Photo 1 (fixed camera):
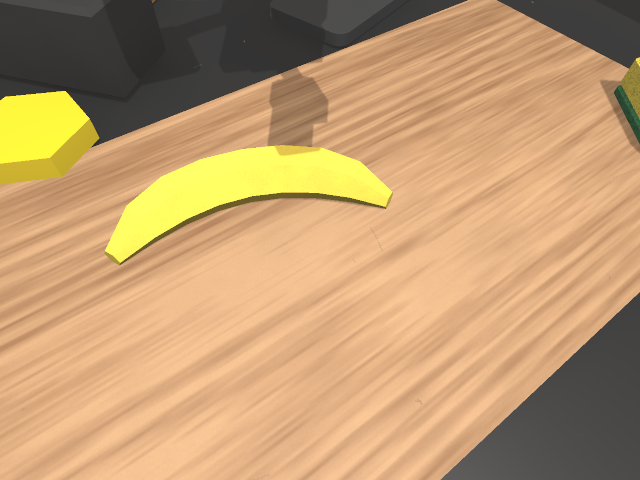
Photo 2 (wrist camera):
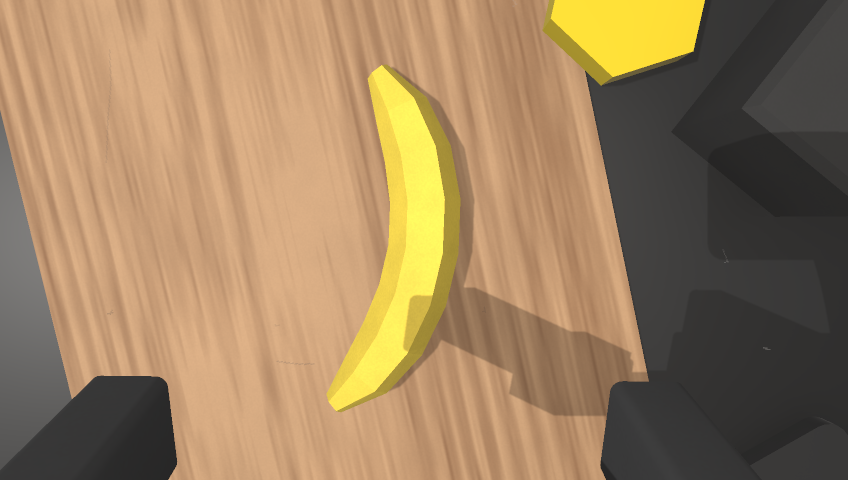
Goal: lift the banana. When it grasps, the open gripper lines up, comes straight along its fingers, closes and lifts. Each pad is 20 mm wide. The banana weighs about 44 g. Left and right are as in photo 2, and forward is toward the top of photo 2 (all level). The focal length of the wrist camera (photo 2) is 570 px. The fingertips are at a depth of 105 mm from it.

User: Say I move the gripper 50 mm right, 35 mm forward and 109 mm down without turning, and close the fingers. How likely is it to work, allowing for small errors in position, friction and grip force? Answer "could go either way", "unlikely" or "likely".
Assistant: unlikely

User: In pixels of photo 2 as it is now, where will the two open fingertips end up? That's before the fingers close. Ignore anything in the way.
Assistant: [429, 225] and [639, 229]

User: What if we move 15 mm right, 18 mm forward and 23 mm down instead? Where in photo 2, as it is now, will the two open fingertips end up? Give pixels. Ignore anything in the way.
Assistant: [285, 306] and [637, 311]

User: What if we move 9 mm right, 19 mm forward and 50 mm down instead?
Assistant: [282, 286] and [574, 290]

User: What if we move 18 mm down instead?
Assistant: [207, 394] and [576, 398]

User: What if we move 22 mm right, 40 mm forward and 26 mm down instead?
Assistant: [317, 205] and [664, 211]
